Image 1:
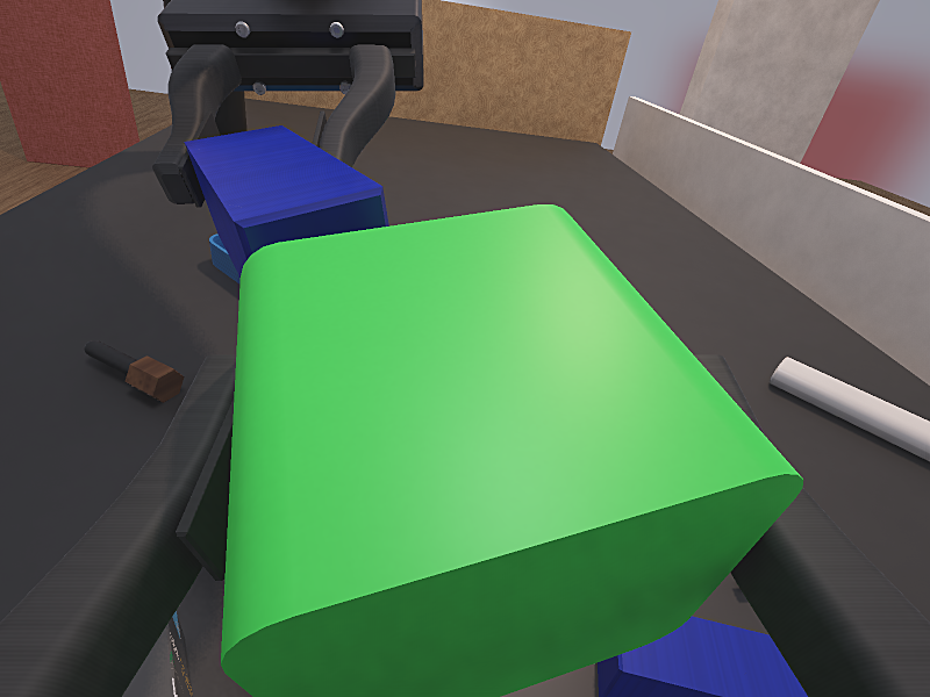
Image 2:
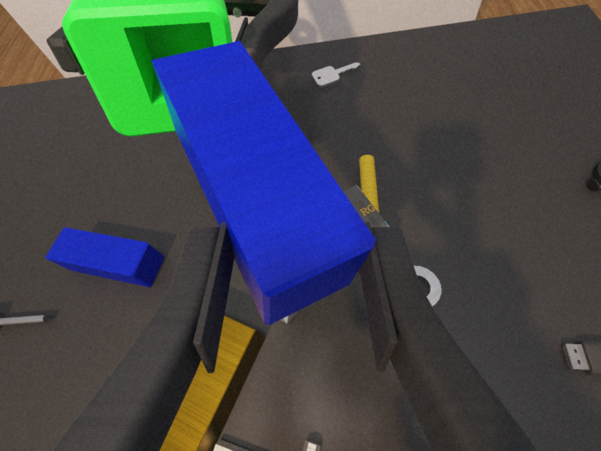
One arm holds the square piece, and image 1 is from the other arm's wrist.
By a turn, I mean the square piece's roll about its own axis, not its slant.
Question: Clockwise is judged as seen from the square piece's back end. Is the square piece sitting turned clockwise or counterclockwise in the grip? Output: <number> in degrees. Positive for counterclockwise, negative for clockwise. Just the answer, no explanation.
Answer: -5
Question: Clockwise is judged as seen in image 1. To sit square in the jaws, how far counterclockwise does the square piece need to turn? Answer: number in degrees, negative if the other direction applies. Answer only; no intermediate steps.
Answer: -5
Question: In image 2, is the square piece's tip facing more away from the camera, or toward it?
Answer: Away
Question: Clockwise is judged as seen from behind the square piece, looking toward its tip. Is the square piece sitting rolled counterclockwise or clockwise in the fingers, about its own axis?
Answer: Clockwise
